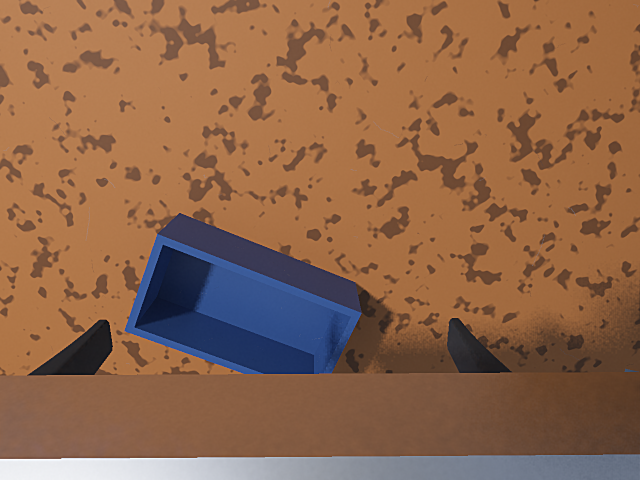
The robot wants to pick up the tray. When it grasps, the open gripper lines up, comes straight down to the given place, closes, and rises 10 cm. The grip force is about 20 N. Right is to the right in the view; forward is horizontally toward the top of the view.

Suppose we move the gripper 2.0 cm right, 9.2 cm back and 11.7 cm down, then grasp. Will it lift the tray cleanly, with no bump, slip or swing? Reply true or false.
false

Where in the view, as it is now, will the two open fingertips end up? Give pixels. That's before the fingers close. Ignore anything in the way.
(248, 375) and (415, 374)

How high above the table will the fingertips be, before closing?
1.5 cm

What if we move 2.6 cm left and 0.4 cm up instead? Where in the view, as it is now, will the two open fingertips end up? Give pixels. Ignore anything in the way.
(12, 341) and (359, 340)

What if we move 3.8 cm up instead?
(39, 422) and (494, 419)
